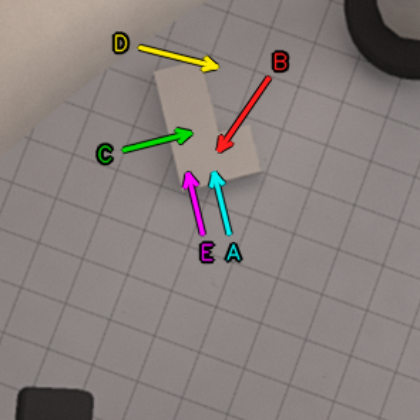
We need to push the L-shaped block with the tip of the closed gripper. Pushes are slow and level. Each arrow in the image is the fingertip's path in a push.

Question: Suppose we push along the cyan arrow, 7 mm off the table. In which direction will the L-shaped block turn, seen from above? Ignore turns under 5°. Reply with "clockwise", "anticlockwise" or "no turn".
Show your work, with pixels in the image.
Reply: The push goes from [229, 233] to [214, 173].
In the image, it goes mostly up.
The center of mass is at [202, 131].
The push's line passes through the center of mass.
Pushing up, through the center of mass, slides it with almost no turn.
Answer: no turn
